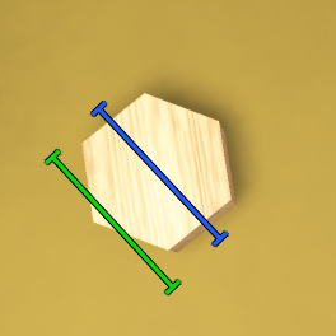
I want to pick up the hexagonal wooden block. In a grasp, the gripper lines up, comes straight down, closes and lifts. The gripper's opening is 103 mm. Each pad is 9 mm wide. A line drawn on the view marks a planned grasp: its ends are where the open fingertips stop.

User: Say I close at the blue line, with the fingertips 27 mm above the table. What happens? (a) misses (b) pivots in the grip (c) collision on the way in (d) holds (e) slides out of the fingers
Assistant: d
